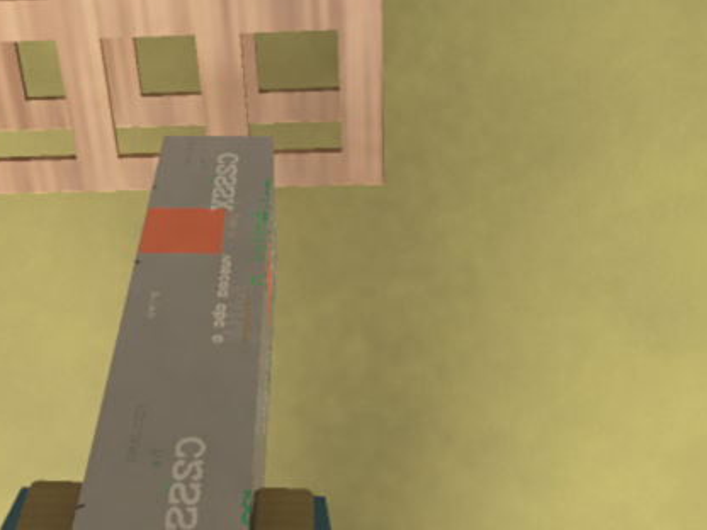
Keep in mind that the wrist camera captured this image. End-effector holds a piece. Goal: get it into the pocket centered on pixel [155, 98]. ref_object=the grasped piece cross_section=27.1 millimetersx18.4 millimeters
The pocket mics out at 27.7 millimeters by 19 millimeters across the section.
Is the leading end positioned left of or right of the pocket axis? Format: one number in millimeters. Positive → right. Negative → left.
16.8

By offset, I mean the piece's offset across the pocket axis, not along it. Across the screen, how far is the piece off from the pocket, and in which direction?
16.8 mm to the right

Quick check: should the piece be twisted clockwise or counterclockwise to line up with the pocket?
counterclockwise

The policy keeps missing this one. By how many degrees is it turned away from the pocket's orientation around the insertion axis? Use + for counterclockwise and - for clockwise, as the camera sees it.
-3°

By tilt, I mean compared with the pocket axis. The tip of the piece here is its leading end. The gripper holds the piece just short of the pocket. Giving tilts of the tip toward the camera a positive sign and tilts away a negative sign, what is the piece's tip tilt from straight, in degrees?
+6°

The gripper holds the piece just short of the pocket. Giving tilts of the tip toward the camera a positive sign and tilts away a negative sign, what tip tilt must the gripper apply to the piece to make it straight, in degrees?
-6°

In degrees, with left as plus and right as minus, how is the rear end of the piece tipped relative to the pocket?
-2°

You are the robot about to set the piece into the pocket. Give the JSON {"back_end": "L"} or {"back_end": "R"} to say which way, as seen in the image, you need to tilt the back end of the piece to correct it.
{"back_end": "L"}

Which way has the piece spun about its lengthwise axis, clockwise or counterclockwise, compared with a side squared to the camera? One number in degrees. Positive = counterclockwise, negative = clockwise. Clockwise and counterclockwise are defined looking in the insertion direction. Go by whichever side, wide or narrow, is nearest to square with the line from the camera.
8

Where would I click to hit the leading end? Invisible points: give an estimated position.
[222, 196]

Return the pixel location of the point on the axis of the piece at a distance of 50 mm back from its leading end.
[188, 457]

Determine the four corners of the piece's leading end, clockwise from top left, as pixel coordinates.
[168, 136], [270, 137], [273, 251], [179, 250]

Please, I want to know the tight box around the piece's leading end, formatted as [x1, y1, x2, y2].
[168, 136, 273, 251]

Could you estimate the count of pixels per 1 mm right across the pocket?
5.0

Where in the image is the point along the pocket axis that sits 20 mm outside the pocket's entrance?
[136, 152]

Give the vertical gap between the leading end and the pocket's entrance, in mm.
27.6 mm

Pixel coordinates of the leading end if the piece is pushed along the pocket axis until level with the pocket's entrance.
[236, 116]
